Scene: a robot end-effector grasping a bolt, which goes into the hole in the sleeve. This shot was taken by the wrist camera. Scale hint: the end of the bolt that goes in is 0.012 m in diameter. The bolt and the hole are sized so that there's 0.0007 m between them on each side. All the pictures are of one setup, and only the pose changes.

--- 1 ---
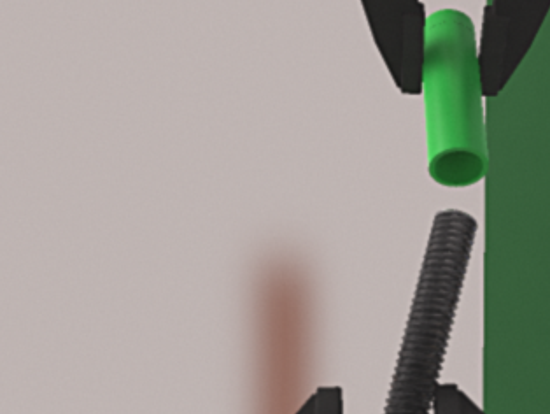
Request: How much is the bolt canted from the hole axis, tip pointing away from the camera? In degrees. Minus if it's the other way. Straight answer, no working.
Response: -7
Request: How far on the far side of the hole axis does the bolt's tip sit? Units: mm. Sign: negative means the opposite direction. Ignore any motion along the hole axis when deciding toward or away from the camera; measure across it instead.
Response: +1.3
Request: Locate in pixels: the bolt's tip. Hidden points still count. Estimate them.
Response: (456, 219)

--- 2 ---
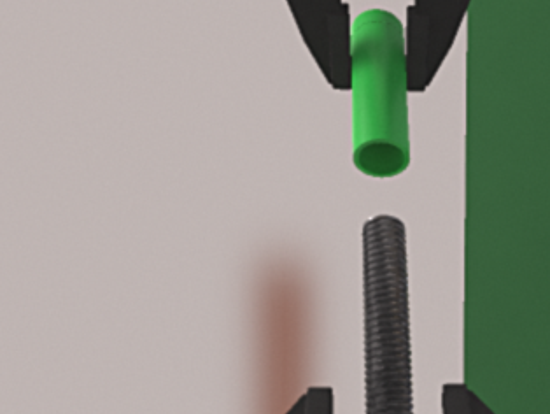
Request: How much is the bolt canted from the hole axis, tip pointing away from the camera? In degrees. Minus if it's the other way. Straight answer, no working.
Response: 0
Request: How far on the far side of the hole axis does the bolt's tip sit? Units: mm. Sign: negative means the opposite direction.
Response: 0.0
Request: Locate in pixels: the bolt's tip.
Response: (383, 226)

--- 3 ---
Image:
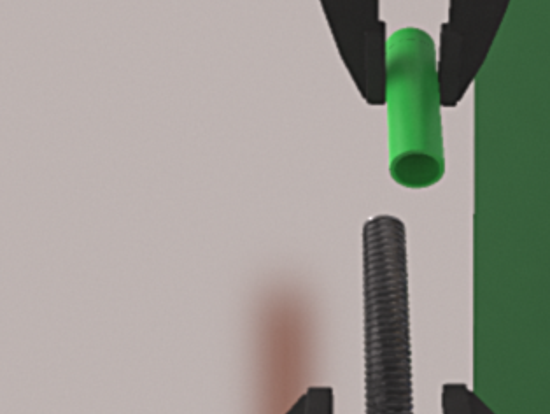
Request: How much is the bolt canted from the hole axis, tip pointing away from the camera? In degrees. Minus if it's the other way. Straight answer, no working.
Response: -2
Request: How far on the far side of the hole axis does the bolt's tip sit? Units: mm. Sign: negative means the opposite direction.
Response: -3.6
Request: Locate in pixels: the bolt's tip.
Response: (383, 226)

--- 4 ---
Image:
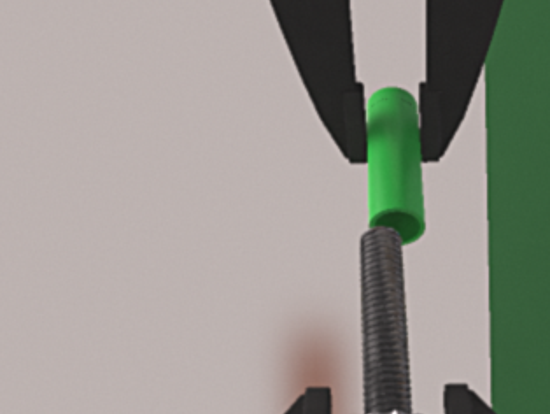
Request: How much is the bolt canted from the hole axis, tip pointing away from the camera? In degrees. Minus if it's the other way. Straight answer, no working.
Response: +2
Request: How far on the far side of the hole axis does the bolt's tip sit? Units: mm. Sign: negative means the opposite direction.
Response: -1.7
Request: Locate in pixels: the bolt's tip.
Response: (380, 239)

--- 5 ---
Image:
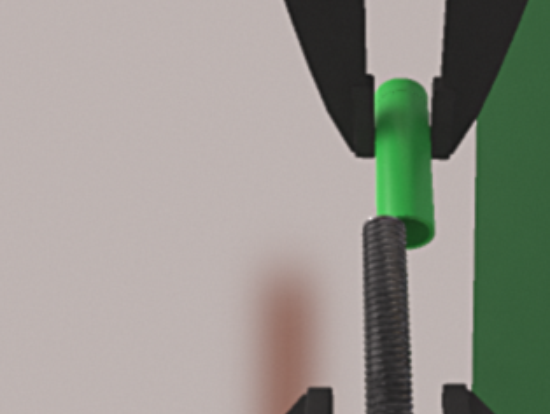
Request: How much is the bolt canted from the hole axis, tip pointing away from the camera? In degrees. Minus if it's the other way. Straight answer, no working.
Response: -1
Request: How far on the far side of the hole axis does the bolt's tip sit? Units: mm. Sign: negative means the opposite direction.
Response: -3.5
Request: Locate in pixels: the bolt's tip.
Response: (383, 226)

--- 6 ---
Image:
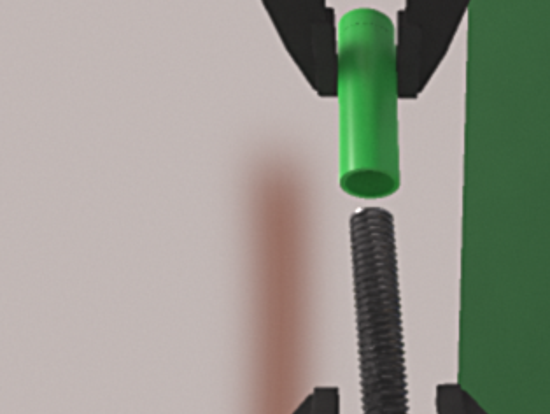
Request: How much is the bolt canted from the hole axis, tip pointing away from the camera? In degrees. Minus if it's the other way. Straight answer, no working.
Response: +1
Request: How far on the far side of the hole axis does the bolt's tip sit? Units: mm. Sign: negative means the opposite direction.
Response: -2.0
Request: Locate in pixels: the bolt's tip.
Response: (371, 217)
